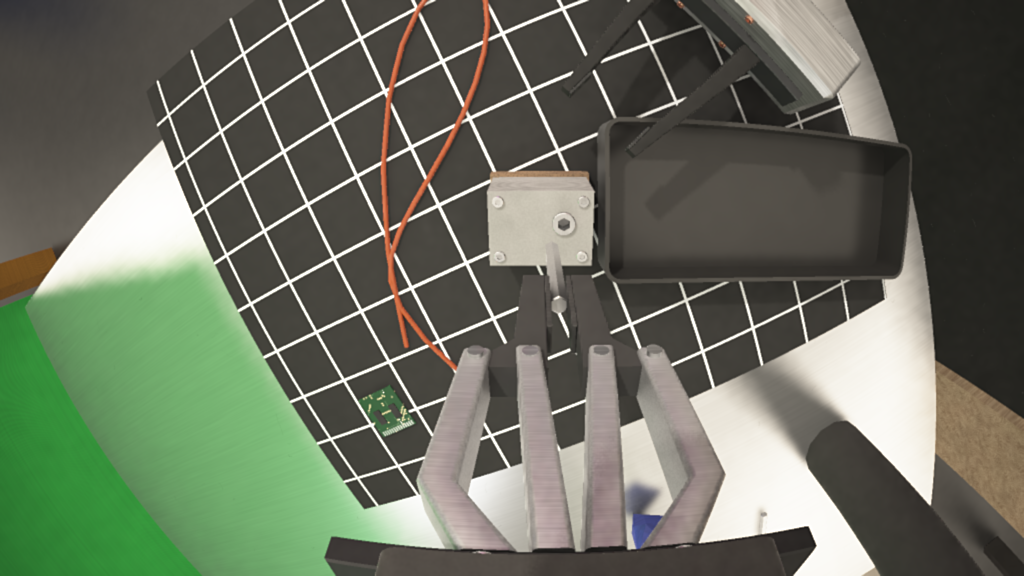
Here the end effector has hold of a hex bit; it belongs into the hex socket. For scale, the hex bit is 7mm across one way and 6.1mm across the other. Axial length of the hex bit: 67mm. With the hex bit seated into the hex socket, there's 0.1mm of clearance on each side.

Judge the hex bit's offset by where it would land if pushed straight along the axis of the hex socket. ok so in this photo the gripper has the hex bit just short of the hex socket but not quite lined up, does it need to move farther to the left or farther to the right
farther to the right

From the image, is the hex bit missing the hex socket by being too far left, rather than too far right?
Yes

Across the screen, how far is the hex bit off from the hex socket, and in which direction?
8.0 mm to the left

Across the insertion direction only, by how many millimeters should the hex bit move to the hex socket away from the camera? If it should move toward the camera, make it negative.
-4.2 mm

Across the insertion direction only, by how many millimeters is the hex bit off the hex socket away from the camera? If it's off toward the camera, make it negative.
+4.2 mm

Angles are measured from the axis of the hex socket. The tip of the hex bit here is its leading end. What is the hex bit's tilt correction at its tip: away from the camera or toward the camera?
The tip needs 2° toward the camera.
